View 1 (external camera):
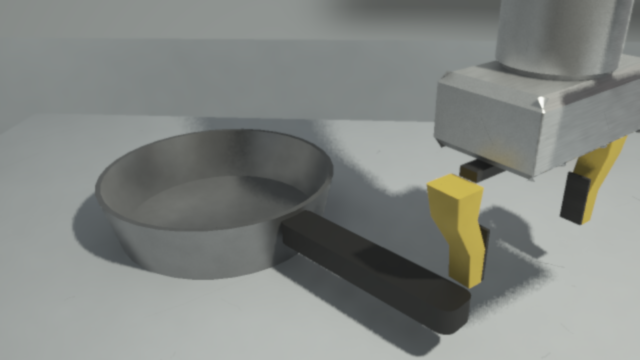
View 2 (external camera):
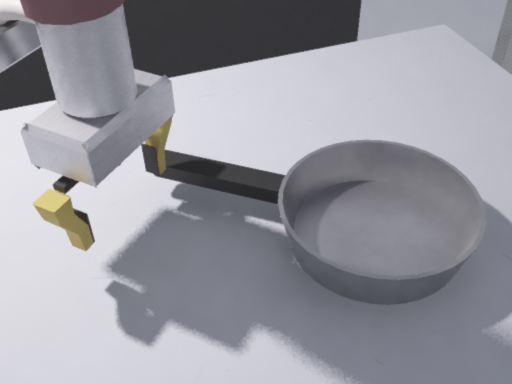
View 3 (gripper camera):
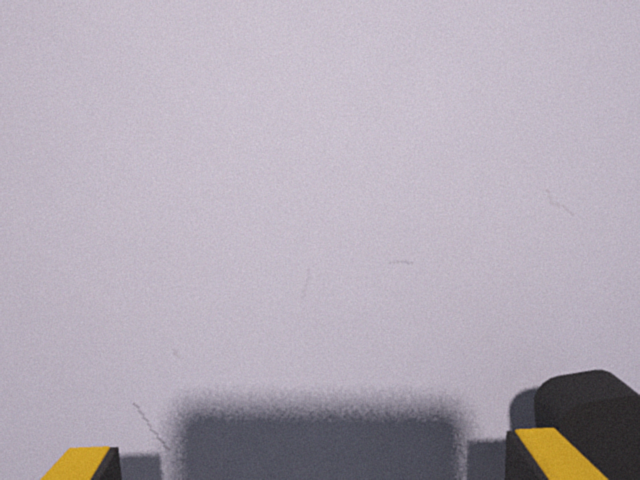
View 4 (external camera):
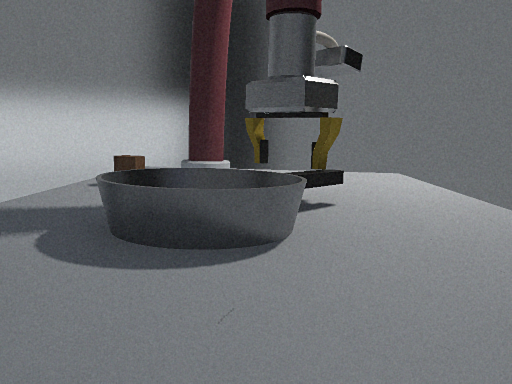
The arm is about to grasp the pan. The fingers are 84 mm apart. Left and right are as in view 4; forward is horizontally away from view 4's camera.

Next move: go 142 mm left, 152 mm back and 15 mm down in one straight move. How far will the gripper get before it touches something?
About 102 mm
